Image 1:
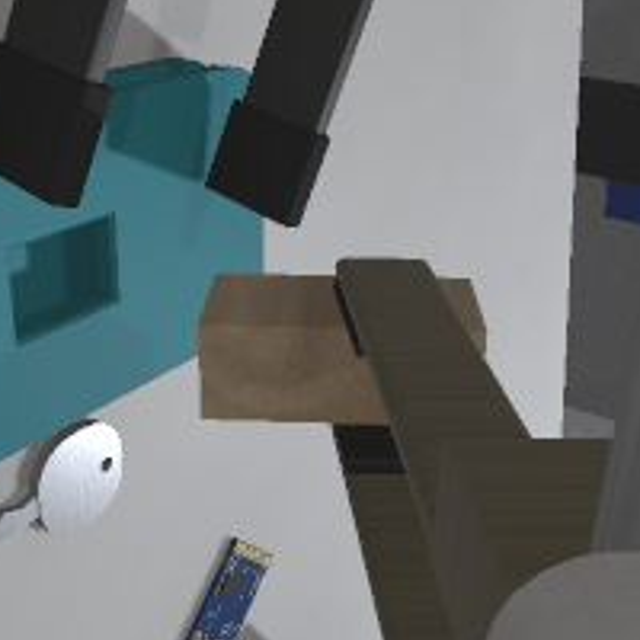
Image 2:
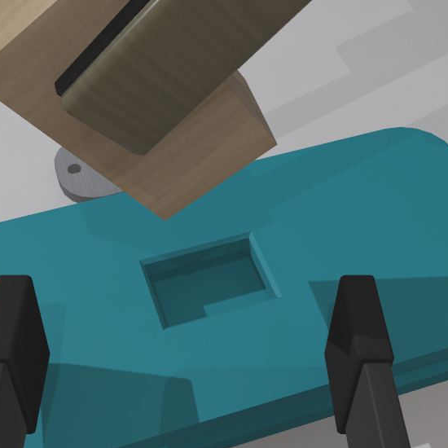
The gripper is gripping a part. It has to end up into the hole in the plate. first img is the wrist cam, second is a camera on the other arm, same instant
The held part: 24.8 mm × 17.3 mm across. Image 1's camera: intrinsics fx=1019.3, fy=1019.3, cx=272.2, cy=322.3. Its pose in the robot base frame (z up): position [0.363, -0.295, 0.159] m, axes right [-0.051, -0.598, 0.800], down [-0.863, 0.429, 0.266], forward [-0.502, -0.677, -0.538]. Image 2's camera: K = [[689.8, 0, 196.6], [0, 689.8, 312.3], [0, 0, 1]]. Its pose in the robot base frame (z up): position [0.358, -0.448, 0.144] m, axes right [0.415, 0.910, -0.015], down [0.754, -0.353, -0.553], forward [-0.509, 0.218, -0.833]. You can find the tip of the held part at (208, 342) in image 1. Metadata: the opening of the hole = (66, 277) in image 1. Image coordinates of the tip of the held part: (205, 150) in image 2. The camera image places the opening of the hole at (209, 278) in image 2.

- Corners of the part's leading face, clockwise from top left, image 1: (216, 272), (218, 358), (200, 419), (197, 324)
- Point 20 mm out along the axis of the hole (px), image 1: (142, 303)
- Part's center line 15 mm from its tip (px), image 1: (293, 345)
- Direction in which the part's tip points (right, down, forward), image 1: [-1.00, -0.02, 0.06]
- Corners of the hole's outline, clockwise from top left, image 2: (143, 262), (248, 235), (277, 294), (166, 325)
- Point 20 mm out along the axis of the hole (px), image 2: (209, 219)
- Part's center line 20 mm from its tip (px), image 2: (142, 90)
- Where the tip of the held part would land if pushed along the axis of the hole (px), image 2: (206, 268)
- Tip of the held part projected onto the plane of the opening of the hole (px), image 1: (67, 291)
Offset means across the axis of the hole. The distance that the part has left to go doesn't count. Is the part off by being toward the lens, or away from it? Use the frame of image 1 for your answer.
Away from the lens, 1 mm.
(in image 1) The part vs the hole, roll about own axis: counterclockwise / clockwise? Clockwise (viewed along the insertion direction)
Clockwise
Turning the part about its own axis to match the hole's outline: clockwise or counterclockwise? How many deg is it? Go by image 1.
2 degrees counterclockwise
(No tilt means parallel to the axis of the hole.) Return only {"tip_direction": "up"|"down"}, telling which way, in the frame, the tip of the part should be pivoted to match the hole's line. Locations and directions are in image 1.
{"tip_direction": "up"}
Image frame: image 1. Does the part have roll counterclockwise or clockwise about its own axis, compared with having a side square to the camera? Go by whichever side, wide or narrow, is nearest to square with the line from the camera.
Counterclockwise
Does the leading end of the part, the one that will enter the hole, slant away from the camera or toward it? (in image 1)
toward
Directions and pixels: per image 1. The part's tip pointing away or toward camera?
toward
